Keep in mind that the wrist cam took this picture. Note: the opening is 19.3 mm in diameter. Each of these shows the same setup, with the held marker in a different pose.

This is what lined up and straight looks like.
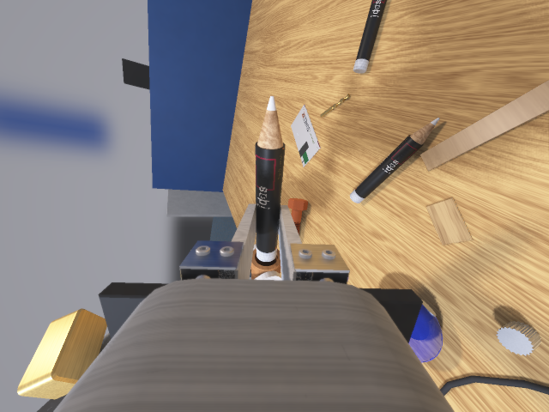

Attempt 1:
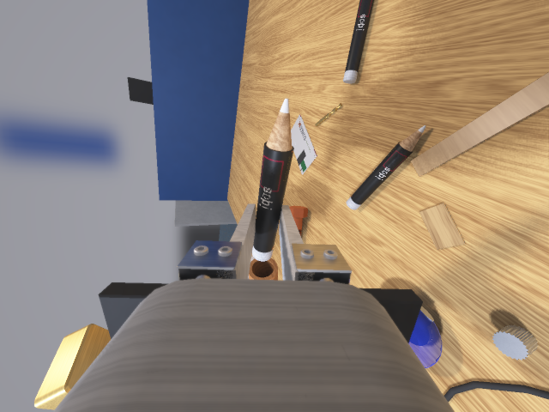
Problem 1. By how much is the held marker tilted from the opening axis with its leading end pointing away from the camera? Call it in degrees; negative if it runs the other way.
3.2

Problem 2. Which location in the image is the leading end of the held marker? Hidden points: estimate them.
[262, 253]

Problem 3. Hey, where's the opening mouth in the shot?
[262, 267]

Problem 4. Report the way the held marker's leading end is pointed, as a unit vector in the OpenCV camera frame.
[-0.14, 0.79, 0.60]

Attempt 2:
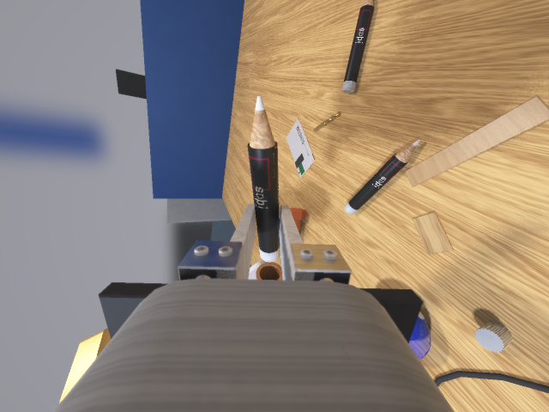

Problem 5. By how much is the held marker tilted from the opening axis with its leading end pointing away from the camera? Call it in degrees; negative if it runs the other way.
-0.1

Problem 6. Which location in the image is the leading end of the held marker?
[270, 254]

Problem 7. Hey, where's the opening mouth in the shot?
[269, 273]

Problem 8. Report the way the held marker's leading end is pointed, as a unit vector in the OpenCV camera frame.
[0.03, 0.81, 0.59]

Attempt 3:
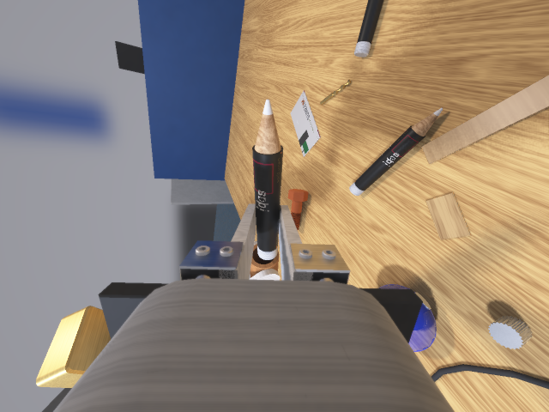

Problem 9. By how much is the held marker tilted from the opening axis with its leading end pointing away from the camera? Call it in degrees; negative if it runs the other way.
0.0

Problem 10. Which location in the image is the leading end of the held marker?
[267, 252]

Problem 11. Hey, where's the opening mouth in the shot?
[263, 254]

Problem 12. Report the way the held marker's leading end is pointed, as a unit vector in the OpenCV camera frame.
[-0.02, 0.76, 0.65]

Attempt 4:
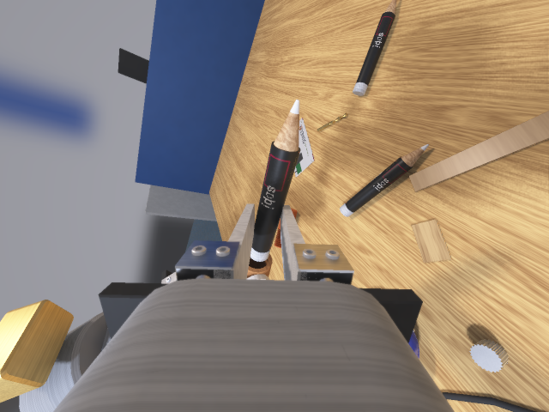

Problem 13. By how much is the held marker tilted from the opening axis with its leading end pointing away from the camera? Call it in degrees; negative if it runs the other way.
2.2

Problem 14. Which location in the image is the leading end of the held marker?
[258, 254]

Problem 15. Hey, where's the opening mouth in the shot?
[256, 259]

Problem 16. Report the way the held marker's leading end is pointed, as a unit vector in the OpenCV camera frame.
[-0.21, 0.79, 0.57]

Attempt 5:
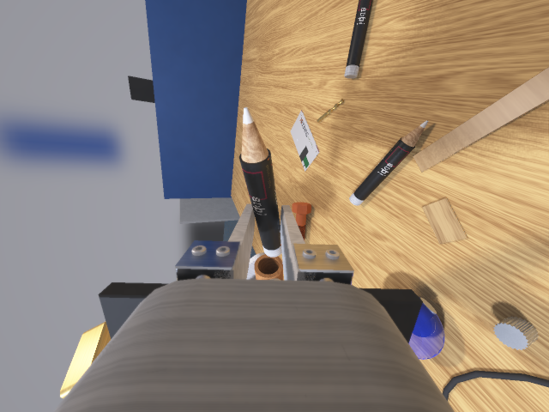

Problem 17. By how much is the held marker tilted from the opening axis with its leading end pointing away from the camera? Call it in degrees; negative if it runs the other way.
9.7

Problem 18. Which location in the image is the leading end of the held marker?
[273, 248]

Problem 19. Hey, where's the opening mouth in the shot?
[268, 265]

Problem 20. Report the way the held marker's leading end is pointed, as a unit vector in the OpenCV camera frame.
[0.10, 0.69, 0.72]

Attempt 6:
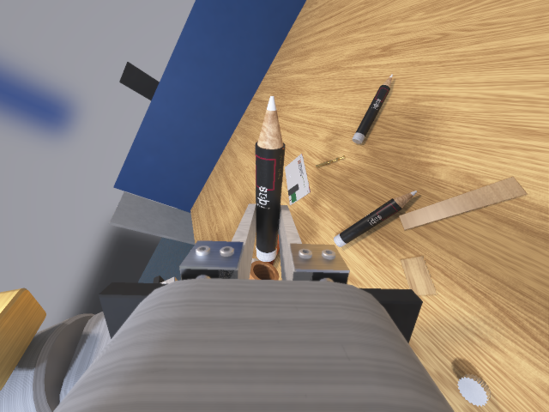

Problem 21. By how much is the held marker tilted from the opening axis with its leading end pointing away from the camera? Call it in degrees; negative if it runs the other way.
16.8

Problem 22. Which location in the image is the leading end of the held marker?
[266, 254]

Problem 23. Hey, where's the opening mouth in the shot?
[264, 271]

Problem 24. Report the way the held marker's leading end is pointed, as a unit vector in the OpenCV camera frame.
[-0.05, 0.80, 0.59]

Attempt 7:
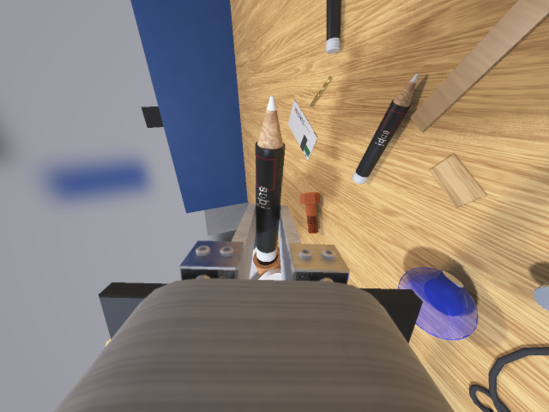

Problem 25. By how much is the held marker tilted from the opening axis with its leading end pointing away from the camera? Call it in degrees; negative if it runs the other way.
5.4

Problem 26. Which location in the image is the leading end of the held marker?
[266, 254]

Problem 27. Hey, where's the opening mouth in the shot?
[267, 256]

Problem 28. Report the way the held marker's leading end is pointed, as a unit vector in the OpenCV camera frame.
[-0.05, 0.80, 0.59]
